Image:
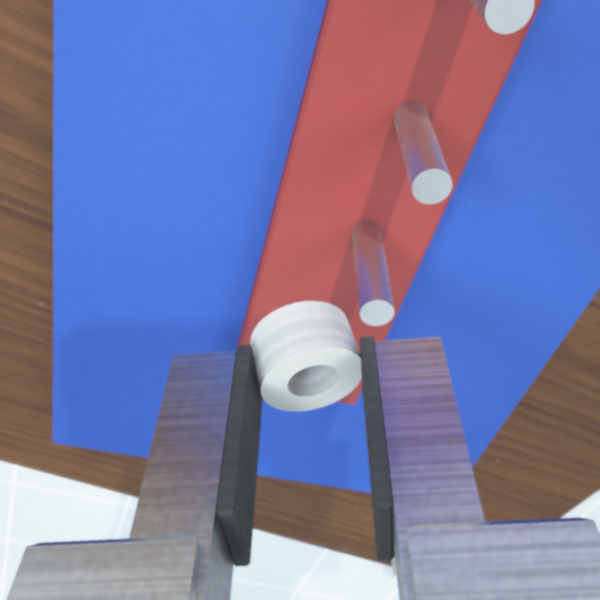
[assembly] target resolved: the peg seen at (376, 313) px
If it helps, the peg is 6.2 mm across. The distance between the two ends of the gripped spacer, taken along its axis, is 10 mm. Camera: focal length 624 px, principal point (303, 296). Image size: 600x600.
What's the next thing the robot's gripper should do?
Tilt the gripped spacer's back end 13° to the left and 10° nearer to the camera, pivoting on its leading end. Move the gripped spacer 13.6 mm to the right and 4.5 mm further from the camera. Then slide it straight on.
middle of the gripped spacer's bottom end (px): (299, 333)
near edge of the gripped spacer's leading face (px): (296, 301)
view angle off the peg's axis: 41°
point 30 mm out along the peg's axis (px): (394, 449)
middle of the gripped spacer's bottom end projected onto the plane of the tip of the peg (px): (299, 298)
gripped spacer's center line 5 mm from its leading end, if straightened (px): (298, 355)
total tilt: 16°
